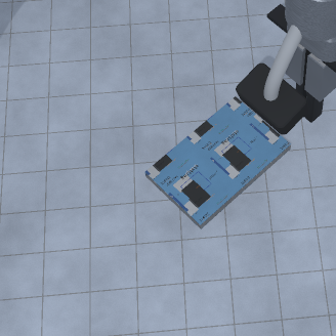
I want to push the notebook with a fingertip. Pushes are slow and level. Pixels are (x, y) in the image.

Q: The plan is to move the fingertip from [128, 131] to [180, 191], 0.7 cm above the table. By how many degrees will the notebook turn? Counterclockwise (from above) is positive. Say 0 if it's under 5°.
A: 31
